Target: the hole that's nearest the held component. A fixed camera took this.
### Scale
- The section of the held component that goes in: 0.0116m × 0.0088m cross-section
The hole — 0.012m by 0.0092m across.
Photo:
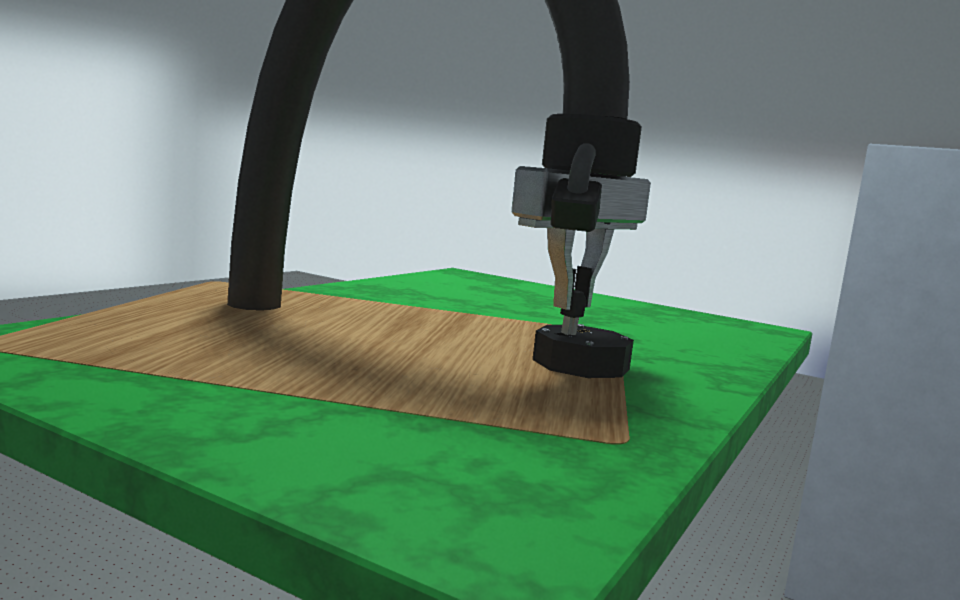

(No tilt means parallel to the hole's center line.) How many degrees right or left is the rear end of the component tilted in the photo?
3° right.
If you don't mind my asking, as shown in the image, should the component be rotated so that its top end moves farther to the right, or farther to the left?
Its top end should move 3° farther to the left.
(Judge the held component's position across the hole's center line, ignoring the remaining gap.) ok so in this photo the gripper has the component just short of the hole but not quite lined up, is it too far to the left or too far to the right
too far to the right
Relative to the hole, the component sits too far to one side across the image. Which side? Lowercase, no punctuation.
right
